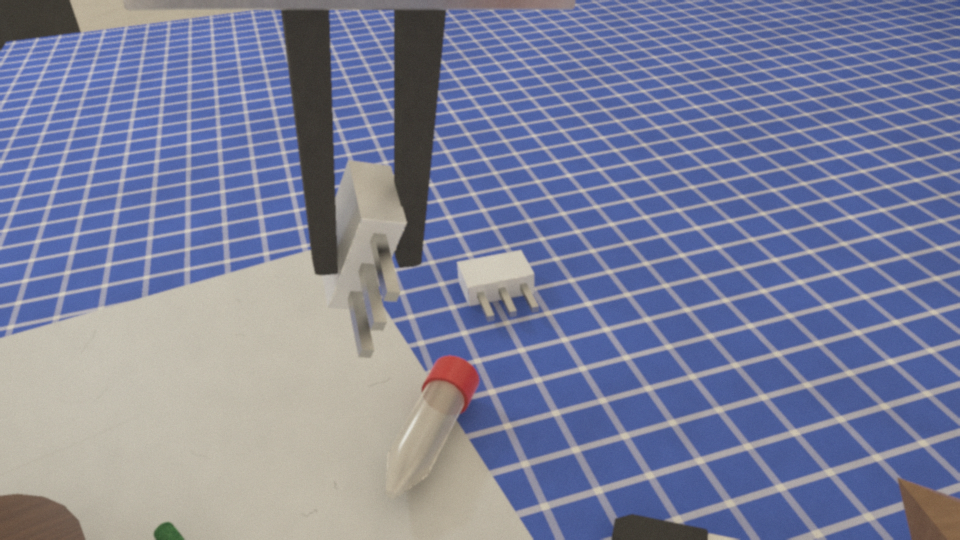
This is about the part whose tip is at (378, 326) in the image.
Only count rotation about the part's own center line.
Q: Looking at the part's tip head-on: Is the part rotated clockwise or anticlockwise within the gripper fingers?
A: clockwise
